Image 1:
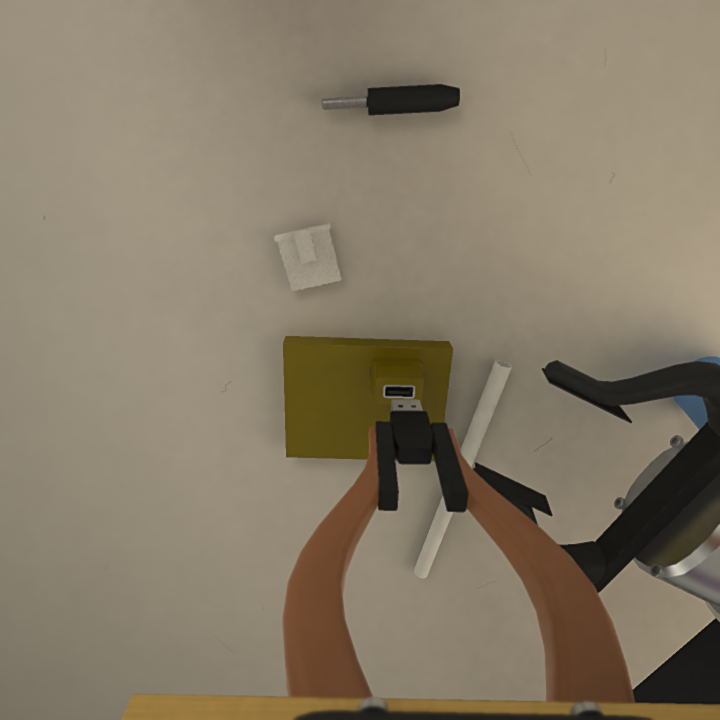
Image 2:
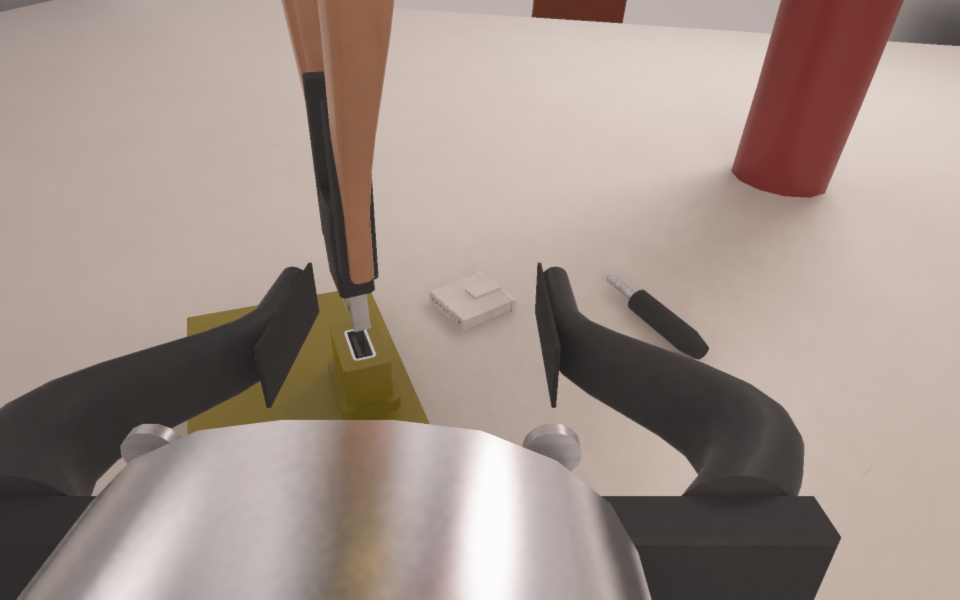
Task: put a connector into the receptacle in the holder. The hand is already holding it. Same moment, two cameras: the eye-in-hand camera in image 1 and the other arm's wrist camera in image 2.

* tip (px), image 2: [357, 317]
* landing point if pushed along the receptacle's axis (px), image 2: [360, 347]
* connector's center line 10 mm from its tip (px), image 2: [353, 287]

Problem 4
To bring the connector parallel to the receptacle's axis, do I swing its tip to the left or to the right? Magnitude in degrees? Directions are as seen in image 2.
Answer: 2° left

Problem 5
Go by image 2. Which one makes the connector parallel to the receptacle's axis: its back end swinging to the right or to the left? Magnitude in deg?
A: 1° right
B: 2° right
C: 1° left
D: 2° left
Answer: B
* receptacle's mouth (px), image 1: [399, 391]
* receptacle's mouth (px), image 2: [359, 343]
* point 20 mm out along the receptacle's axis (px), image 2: [354, 285]

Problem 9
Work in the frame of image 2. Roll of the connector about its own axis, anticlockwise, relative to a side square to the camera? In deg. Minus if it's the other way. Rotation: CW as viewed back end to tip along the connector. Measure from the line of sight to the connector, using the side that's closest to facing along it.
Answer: 9

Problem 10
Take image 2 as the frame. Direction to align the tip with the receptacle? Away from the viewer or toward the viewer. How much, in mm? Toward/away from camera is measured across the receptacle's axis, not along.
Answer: 1.8 mm away

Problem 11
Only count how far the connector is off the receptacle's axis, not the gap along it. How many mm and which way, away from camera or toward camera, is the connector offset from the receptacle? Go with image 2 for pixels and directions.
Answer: 1.8 mm toward the camera.
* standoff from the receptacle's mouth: 10.6 mm
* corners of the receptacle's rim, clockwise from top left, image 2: [346, 332], [363, 328], [373, 355], [356, 359]
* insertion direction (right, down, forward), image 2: [-0.05, 0.81, 0.58]
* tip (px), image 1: [405, 403]
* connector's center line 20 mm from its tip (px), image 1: [410, 430]
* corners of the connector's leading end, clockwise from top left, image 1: [391, 399], [420, 399], [419, 408], [390, 408]
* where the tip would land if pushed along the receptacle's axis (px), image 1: [403, 392]
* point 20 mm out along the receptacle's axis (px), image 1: [403, 414]

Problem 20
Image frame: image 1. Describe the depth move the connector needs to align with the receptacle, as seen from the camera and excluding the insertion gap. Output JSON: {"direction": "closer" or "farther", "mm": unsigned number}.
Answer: {"direction": "closer", "mm": 0.7}

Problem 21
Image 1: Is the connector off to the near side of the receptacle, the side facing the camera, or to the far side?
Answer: far

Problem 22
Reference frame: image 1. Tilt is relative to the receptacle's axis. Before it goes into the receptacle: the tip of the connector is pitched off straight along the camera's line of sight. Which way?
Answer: Toward the lens

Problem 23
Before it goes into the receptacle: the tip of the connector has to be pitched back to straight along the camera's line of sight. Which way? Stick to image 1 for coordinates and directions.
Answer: Away from the lens
